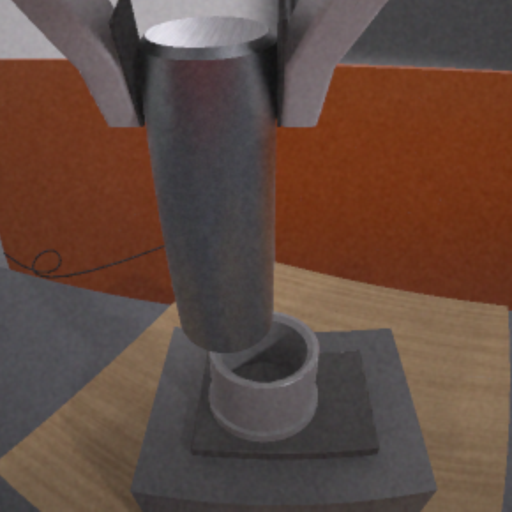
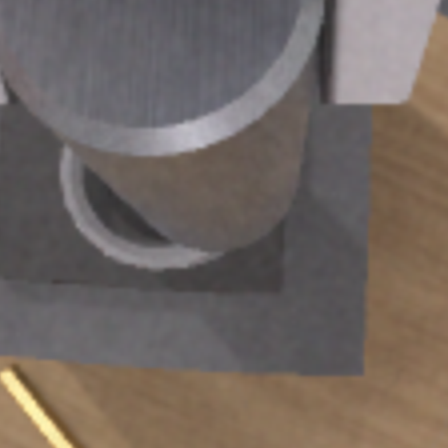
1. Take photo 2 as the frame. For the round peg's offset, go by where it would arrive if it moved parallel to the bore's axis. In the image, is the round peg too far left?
No
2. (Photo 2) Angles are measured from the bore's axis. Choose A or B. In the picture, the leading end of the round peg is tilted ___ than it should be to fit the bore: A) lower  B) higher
A
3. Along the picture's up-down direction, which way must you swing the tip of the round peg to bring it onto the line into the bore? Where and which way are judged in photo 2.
Upward
